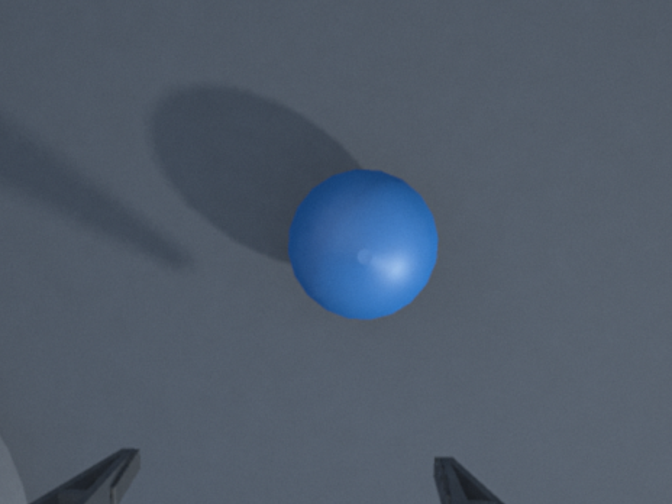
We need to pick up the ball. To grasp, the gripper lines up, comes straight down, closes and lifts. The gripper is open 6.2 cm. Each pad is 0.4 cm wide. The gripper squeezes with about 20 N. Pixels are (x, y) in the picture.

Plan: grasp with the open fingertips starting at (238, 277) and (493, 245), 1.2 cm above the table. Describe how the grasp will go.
It's held firmly, and lifts cleanly.
